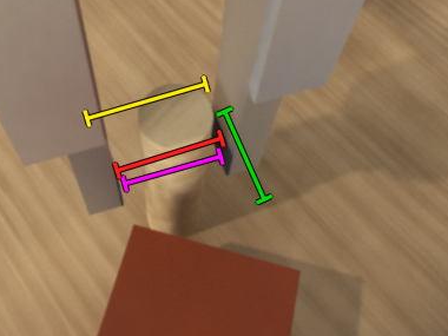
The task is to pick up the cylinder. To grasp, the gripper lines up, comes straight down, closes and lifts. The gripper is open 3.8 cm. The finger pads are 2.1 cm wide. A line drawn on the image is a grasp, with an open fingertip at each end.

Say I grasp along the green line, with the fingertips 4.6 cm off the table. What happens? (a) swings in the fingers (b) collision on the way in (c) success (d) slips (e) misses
e
